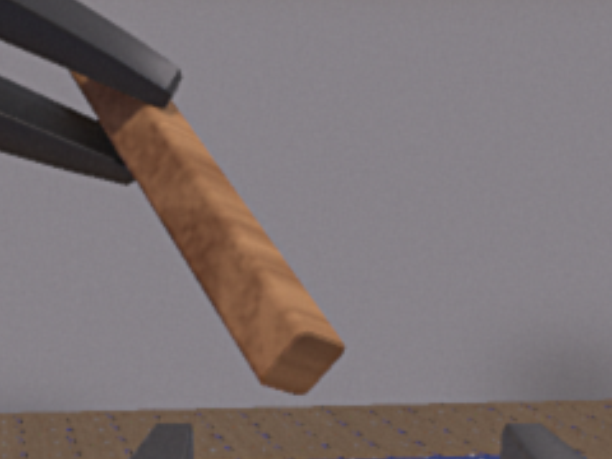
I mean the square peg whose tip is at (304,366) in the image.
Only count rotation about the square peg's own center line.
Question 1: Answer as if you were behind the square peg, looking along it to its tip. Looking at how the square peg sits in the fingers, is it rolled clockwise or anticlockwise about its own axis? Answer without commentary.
Anticlockwise
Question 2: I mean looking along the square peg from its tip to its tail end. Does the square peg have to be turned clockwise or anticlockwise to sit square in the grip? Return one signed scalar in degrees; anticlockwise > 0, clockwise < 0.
18
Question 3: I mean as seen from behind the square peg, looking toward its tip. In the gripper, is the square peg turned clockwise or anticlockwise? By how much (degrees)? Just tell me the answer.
Anticlockwise, 18°
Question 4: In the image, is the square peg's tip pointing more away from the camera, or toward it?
Toward
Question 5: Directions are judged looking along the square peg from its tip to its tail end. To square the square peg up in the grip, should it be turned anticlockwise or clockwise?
Anticlockwise
